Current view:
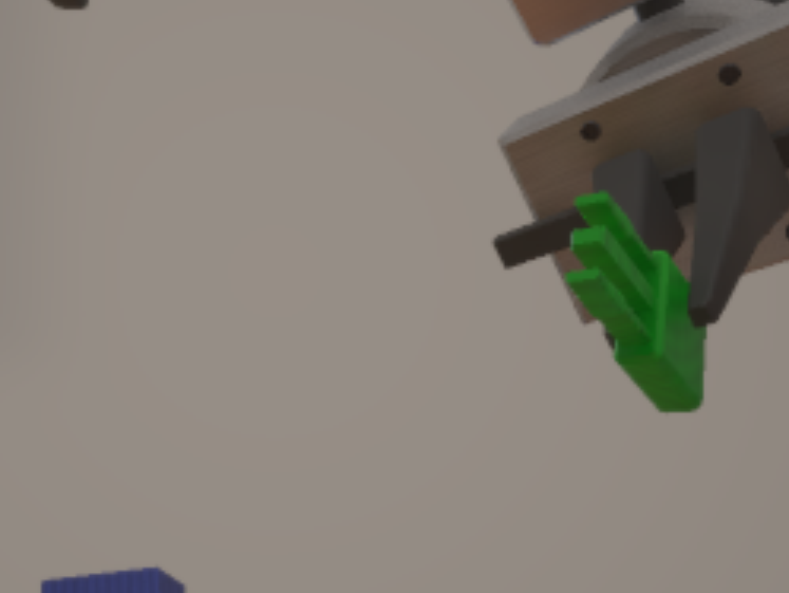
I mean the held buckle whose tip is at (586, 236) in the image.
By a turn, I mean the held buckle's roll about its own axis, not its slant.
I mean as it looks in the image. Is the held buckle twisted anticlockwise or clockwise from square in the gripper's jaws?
clockwise

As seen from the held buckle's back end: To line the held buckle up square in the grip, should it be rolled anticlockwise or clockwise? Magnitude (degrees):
13° clockwise

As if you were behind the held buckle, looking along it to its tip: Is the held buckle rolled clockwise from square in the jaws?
no

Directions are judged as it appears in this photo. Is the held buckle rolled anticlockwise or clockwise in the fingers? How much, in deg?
13° clockwise
